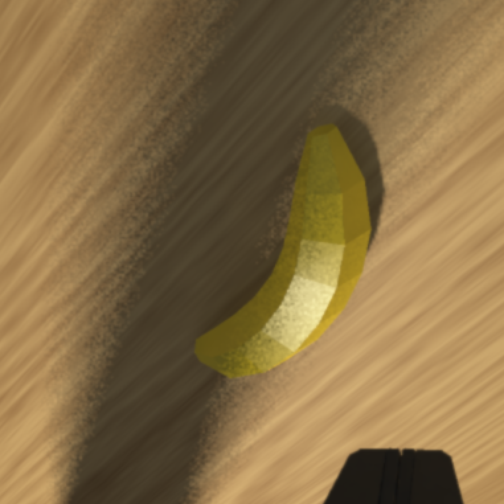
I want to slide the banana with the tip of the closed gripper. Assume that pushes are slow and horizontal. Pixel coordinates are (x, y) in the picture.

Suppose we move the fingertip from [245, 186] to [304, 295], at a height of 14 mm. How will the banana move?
It slides, and turns clockwise by about 20° (seen from above).
